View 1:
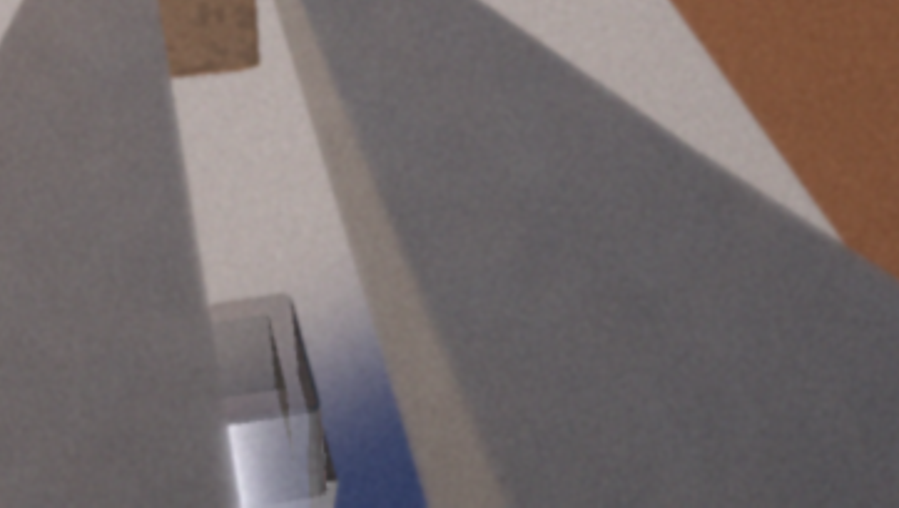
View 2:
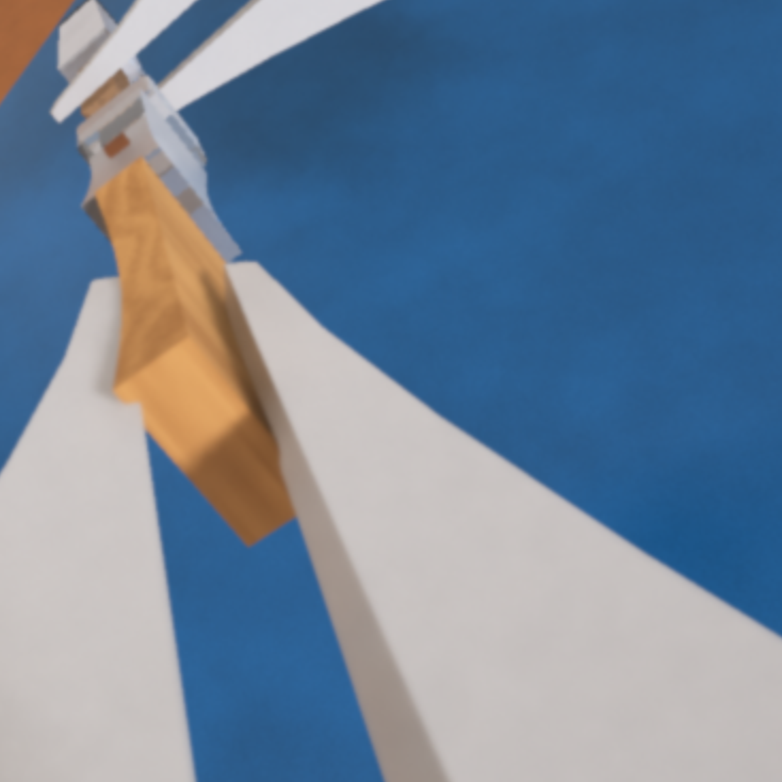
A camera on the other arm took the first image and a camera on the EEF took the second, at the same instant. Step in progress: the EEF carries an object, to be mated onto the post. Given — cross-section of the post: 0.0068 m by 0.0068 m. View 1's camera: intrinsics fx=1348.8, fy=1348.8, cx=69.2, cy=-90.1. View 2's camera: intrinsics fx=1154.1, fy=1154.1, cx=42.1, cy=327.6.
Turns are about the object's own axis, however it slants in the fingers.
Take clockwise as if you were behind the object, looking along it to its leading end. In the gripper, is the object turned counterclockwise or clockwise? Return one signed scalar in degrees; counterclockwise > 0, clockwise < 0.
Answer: 31.5
